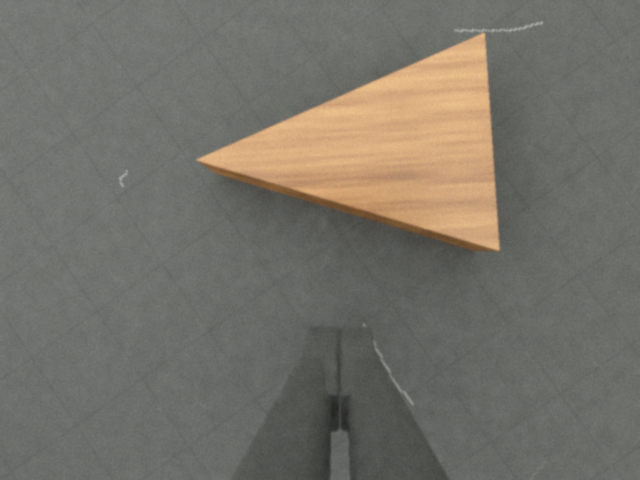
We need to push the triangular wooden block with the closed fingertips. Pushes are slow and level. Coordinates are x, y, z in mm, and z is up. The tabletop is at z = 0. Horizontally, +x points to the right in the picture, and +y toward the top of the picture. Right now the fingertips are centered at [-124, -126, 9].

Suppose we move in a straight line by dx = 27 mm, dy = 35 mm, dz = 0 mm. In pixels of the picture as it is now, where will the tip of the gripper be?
[456, 192]

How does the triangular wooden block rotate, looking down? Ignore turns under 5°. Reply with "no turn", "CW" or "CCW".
CCW
